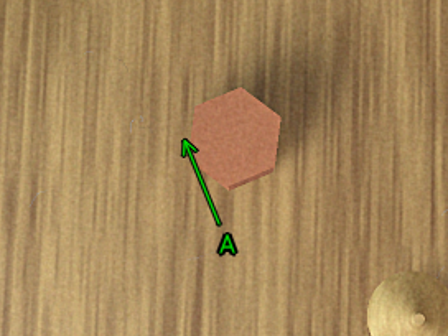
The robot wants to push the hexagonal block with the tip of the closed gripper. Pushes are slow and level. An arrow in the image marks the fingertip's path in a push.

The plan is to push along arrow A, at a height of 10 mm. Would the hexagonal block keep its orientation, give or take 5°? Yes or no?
No
